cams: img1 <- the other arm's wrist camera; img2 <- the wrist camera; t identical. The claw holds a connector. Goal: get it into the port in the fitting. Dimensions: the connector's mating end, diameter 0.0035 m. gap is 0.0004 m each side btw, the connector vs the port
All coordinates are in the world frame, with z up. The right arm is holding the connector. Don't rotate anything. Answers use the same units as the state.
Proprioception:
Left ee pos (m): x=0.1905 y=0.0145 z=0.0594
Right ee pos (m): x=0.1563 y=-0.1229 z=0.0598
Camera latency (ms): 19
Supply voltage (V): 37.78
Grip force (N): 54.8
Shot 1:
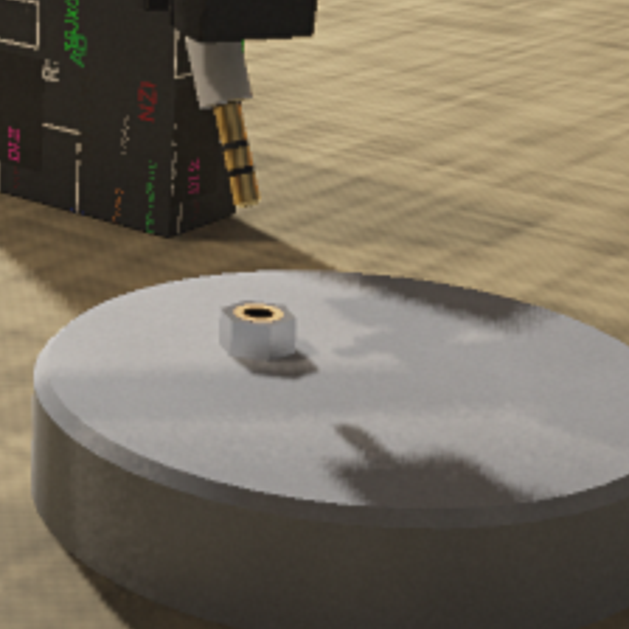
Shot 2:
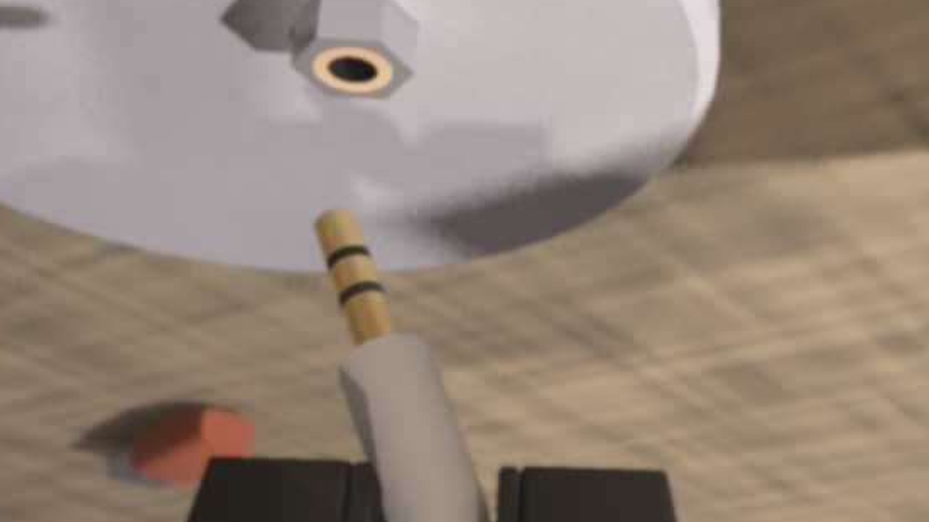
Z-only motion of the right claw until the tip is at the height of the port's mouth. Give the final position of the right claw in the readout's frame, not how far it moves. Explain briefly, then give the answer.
Now at x=0.1563 y=-0.1229 z=0.0598
Move by x=0.0000 y=0.0000 z=-0.0150
x: 0.1563 + 0.0000 = 0.1563
y: -0.1229 + 0.0000 = -0.1229
z: 0.0598 - 0.0150 = 0.0448
So: x=0.1563 y=-0.1229 z=0.0448
